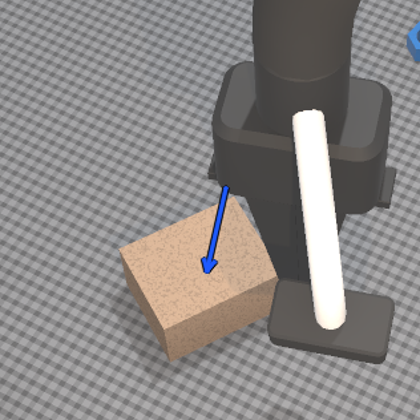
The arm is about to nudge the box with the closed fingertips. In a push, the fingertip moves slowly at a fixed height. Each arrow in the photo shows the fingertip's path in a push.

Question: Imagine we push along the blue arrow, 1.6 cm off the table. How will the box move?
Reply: It slides, and turns clockwise by about 15° (seen from above).
